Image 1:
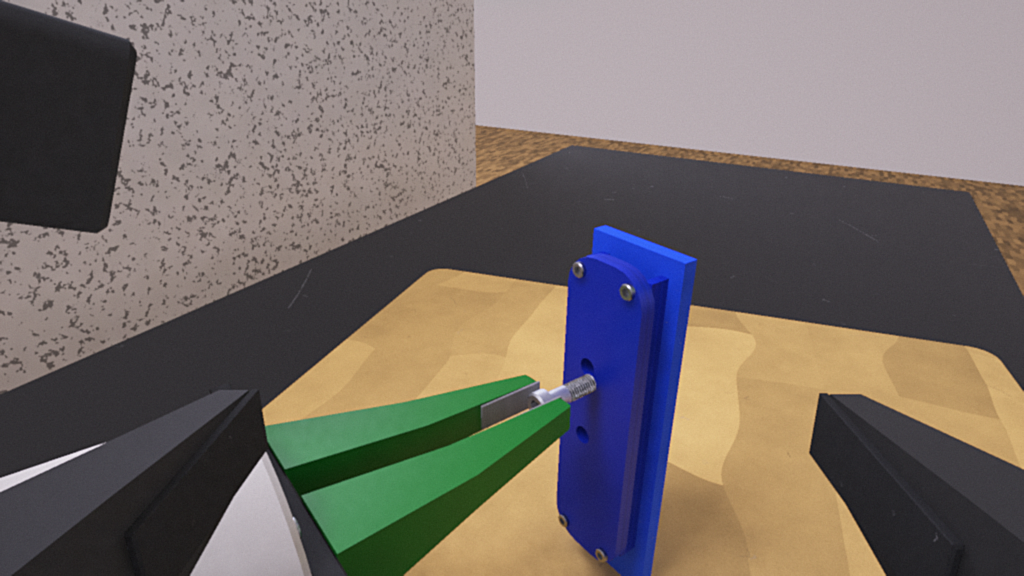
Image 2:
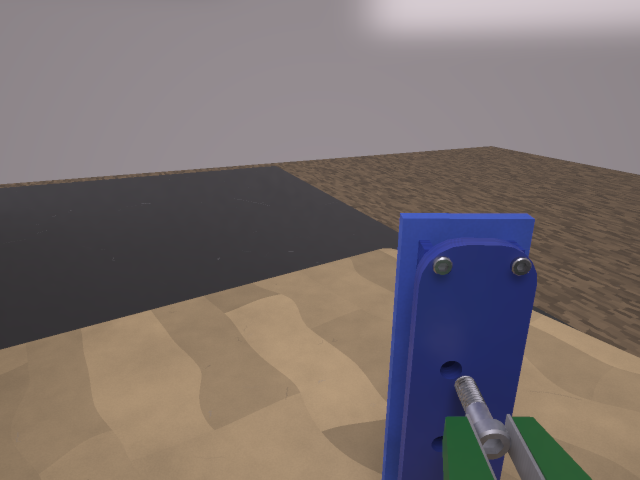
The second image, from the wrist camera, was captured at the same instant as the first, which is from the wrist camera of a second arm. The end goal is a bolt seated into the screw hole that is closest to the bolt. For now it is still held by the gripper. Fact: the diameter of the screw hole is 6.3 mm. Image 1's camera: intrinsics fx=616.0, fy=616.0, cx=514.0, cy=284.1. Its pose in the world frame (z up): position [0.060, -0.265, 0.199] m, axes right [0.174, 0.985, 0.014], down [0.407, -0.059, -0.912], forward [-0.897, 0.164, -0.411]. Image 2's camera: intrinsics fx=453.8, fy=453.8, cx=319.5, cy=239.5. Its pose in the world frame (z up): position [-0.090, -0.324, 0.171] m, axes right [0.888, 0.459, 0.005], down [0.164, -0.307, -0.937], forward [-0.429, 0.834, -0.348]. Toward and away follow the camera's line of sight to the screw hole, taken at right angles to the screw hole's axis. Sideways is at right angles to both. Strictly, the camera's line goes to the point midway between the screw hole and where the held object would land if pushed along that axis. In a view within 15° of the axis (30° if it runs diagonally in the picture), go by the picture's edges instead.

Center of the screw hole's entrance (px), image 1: (587, 367)
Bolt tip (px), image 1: (590, 382)
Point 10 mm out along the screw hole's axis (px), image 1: (564, 377)
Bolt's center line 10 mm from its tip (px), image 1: (567, 393)
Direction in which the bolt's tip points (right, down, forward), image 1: [0.79, -0.25, 0.55]
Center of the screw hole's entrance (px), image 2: (451, 370)
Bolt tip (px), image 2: (464, 383)
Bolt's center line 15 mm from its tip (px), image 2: (482, 422)
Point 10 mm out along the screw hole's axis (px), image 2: (461, 393)
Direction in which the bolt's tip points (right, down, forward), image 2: [0.00, -0.36, 0.93]
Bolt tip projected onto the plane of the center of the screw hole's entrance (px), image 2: (462, 379)
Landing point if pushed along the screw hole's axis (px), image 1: (594, 380)
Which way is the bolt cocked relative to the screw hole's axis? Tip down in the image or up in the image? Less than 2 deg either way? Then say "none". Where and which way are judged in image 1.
none
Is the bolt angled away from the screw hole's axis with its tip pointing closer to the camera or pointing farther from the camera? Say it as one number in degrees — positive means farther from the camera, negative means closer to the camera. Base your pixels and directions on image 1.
-1
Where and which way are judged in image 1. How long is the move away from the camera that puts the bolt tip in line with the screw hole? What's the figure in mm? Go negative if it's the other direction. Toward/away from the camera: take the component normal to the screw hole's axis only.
0.5
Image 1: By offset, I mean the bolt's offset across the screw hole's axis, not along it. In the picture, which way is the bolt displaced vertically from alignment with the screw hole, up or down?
Down
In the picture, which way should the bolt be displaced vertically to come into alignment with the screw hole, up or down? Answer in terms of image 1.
Up
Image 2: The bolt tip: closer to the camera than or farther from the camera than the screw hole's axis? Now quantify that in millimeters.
4.6 mm farther
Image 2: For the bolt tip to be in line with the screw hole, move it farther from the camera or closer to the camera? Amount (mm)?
4.6 mm closer
